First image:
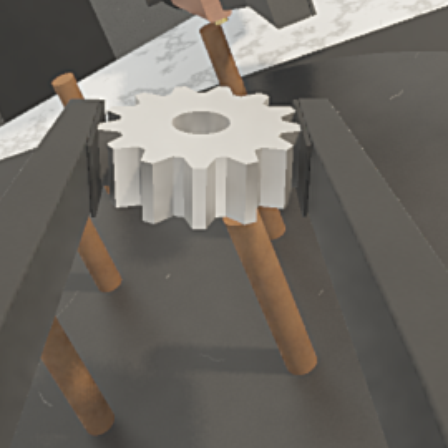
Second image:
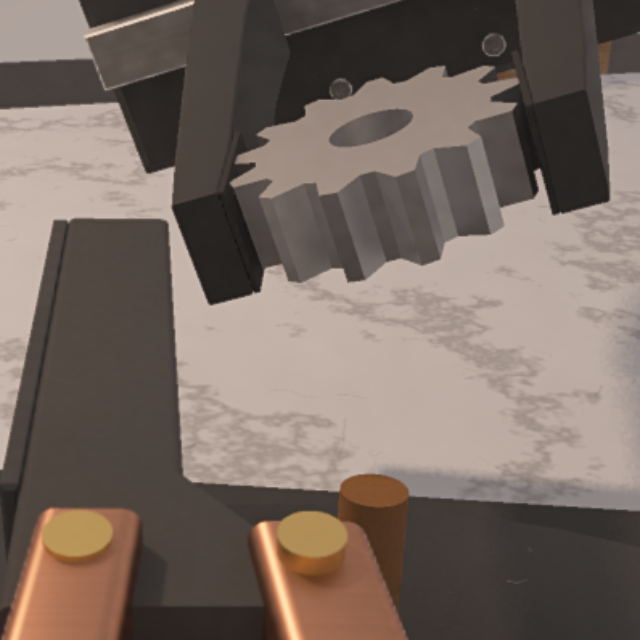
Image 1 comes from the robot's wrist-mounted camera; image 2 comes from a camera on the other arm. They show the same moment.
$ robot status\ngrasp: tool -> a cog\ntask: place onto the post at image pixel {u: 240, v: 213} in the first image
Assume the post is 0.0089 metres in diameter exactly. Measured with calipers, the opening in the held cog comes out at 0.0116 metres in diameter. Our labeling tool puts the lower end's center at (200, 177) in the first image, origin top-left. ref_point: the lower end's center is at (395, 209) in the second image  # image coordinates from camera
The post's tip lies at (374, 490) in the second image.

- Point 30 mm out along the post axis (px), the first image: (199, 114)
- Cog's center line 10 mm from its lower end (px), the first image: (200, 132)
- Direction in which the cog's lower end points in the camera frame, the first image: [0.00, 0.92, 0.39]
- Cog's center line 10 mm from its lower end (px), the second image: (375, 143)
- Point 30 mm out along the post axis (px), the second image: (392, 268)
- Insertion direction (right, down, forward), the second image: [-0.03, 0.92, 0.40]
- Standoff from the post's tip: 30 mm
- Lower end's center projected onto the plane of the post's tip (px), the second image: (380, 406)
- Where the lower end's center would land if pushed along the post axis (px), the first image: (246, 283)
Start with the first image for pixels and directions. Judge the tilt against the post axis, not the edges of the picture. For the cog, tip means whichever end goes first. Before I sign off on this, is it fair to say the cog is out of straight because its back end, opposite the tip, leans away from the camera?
Yes
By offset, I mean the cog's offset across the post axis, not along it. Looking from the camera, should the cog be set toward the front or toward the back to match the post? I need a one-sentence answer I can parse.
It should be set toward the back.
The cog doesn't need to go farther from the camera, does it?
Yes, it does.
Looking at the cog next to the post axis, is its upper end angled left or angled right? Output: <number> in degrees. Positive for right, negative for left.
21
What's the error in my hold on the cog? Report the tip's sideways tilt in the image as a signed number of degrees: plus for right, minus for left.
-21°
